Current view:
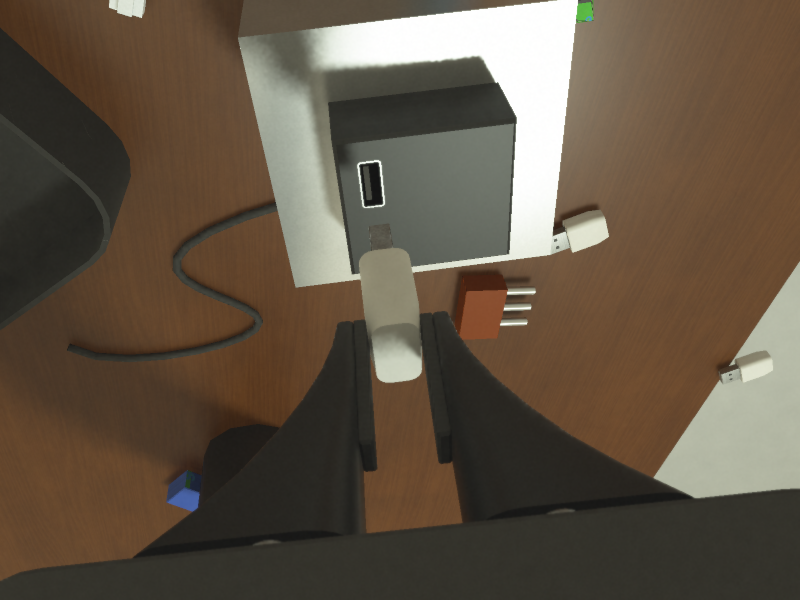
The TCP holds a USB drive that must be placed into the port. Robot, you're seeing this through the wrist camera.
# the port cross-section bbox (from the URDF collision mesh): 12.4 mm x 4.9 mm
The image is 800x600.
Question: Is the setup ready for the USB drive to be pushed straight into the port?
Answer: Yes. It's lined up and straight, so slide it straight in.
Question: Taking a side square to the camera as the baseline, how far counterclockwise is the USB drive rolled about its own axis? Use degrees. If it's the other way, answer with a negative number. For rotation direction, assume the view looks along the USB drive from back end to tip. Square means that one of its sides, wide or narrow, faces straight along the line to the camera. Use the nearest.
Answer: -2
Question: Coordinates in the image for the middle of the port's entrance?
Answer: [371, 184]
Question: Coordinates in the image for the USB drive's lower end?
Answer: [381, 246]
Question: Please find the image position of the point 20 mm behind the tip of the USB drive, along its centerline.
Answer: [390, 309]
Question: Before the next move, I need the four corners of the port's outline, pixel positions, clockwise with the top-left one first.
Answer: [358, 163], [379, 161], [383, 204], [364, 207]
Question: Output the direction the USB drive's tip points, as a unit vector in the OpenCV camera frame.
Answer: [-0.11, -0.67, 0.74]
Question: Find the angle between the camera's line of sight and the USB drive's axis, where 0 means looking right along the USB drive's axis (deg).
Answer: 38
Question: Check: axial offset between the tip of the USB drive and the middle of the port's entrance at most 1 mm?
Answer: No
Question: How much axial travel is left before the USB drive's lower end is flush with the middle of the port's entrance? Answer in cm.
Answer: 2.47 cm
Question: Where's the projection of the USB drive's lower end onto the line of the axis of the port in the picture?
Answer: [381, 246]
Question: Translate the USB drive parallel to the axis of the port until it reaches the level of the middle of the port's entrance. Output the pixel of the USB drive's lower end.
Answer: [371, 184]
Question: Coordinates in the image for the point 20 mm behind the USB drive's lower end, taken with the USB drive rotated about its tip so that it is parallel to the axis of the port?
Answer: [391, 308]
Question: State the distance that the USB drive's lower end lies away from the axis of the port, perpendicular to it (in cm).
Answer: 0.00
